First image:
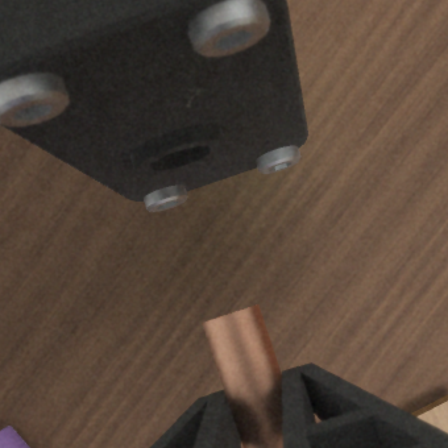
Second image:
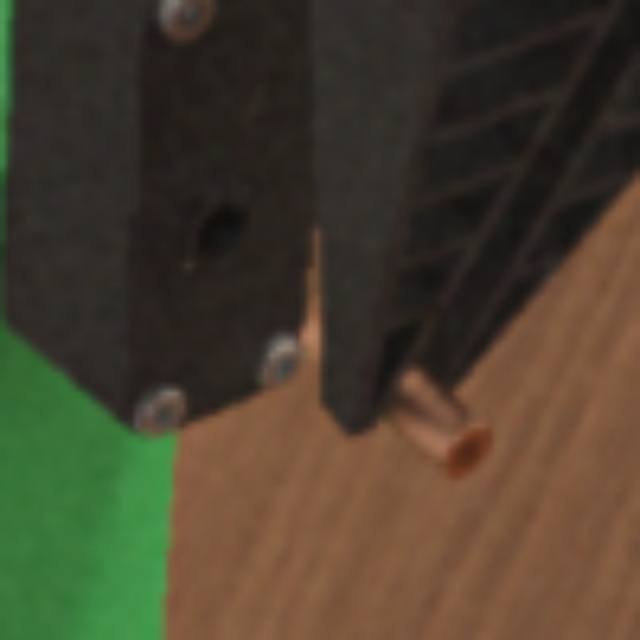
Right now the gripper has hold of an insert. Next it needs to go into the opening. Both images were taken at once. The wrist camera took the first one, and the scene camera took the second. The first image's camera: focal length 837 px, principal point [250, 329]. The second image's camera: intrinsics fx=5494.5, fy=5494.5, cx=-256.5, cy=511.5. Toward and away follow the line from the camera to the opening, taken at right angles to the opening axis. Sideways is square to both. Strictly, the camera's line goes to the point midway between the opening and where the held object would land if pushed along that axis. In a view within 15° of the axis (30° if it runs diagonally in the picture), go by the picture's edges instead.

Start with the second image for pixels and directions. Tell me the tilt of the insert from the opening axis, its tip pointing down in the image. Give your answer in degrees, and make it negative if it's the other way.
-2
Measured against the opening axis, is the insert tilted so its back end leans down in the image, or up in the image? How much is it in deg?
2° down
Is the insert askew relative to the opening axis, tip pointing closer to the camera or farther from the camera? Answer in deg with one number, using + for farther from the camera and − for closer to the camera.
-3
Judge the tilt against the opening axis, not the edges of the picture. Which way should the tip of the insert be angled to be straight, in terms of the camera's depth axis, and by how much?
Away from the camera, 3°
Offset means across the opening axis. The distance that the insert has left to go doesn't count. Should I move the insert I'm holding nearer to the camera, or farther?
I should move it nearer.
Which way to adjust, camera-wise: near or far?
Near.
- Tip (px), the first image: [230, 313]
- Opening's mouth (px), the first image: [181, 158]
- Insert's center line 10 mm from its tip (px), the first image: [254, 387]
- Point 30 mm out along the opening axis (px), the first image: [253, 385]
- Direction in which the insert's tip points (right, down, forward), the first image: [-0.32, -0.95, -0.04]
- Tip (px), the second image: [325, 328]
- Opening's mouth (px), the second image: [223, 230]
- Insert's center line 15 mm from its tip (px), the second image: [405, 397]
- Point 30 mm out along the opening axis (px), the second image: [380, 352]
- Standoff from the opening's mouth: 20.4 mm
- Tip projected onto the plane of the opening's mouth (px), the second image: [220, 246]
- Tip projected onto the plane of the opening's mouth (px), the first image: [182, 162]
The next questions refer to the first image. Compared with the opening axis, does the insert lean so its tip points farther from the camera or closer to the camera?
Closer
